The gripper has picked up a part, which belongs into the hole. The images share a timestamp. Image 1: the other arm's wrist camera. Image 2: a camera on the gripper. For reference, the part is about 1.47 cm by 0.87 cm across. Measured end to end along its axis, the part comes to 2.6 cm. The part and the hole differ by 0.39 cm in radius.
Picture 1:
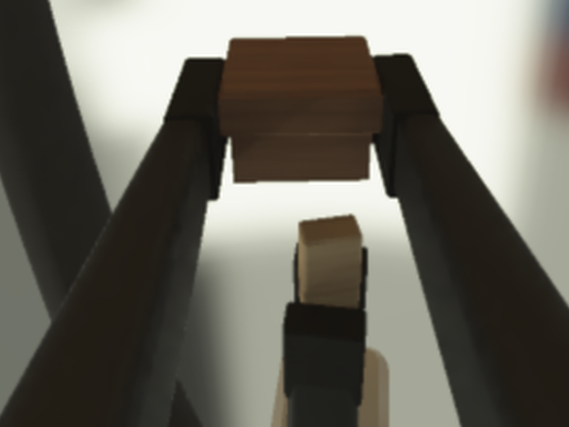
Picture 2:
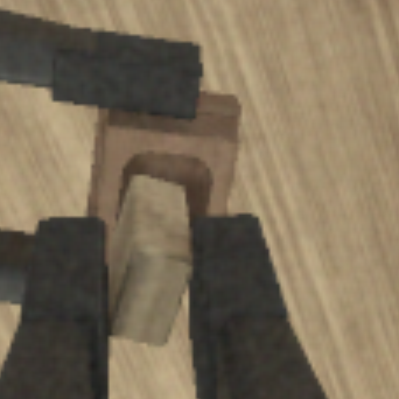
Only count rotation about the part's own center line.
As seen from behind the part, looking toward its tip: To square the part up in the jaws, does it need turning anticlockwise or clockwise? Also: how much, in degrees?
17° anticlockwise
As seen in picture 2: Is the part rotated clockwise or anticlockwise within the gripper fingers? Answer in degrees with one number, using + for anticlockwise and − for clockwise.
-17
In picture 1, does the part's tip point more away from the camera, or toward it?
toward
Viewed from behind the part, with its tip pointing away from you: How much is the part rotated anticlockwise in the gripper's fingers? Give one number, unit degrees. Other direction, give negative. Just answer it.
-17
